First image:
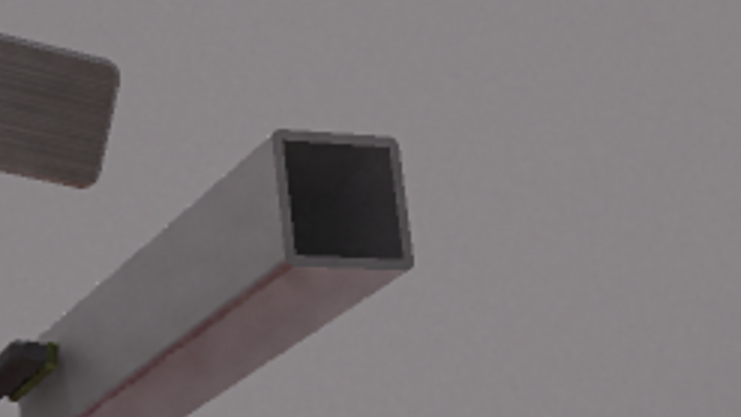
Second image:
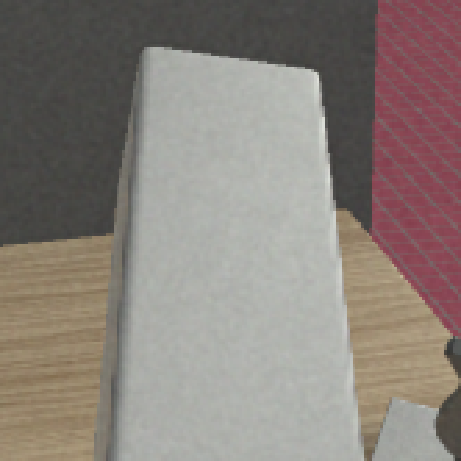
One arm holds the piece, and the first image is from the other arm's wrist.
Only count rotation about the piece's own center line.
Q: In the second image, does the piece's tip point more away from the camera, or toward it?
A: Away

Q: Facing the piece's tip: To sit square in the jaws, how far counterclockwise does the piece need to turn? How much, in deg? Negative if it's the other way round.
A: -9

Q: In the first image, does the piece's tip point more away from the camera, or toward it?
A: Toward

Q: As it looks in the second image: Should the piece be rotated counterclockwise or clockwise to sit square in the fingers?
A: Counterclockwise
